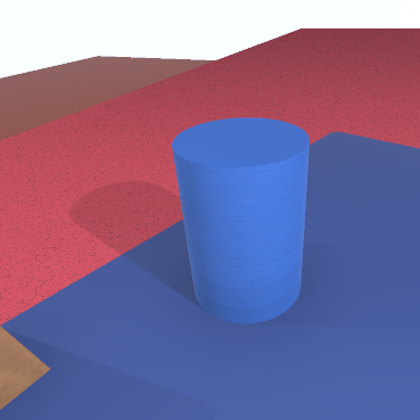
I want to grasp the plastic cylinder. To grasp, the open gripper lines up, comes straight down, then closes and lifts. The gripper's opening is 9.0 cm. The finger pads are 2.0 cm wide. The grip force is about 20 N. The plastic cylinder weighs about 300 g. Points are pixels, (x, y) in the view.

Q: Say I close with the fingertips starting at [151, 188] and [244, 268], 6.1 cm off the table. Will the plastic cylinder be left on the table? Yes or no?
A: Yes
